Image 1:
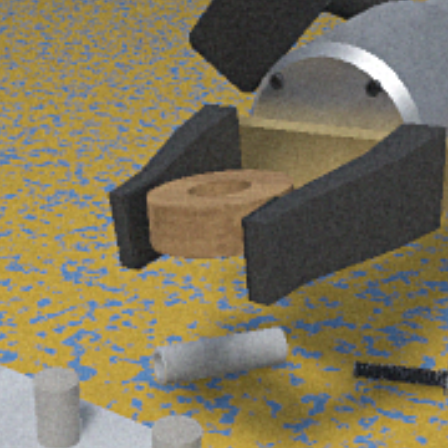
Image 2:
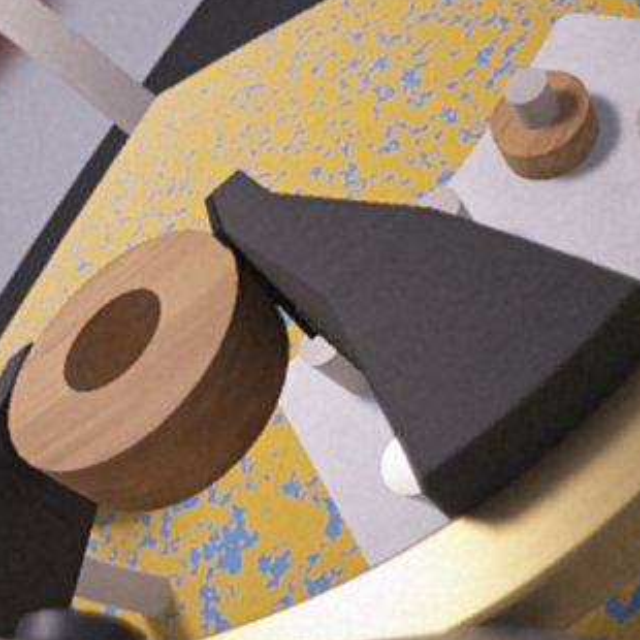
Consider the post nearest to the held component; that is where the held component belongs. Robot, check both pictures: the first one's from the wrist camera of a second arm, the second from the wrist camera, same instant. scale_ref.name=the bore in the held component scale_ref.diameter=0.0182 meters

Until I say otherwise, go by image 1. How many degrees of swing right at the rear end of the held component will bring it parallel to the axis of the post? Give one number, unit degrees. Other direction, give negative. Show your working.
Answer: Leading end at (222, 236)
10 mm back along its center line: (220, 201)
If it were straight, that would be at (224, 202)
The difference has a component of 4.7 px left
At about 3.52 px/mm, that's 4.7 / 3.52 = 1.3 mm
Its rear end leans asin(1.3 / 10) = 7° that way, so its leading end points right
Answer: 7
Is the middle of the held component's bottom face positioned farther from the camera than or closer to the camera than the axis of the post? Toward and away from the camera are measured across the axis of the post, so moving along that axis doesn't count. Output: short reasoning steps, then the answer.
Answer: Image 1: leading end at (222, 236), post at (177, 429)
Image 2: leading end at (169, 388), post at (413, 460)
Let g be the gap along the axis, d the offset away from image 1's camera, and s the offset to the right in image 1
s ≈ 10.3 mm
In image 1 it looks 57.0 mm out along the axis: 0.82 g + 0.57 d - 0.01 s = 57.0
In image 2 it looks 36.0 mm out along the axis: 0.49 g - 0.85 d - 0.2 s = 36.0
Solving: g = 71.9 mm, d = -3.3 mm
Answer: Closer
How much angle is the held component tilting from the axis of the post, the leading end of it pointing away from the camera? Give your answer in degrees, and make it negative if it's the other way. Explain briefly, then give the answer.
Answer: If it were straight, the held component would be seen about 68° from end-on
It's seen about 74° from end-on
Its rear end leans 74 - 68 = 6° farther from the camera, so its leading end points closer to the camera
Answer: -6
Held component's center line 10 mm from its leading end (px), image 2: (127, 353)
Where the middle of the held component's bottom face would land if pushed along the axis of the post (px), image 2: (386, 496)
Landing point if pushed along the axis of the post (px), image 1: (206, 436)
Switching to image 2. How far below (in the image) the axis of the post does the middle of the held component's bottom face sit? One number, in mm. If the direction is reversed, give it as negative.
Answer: 4.9
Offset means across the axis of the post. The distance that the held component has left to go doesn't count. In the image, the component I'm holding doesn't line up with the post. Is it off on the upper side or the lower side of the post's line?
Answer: lower
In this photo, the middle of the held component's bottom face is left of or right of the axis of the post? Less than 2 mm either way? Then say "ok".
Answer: Left
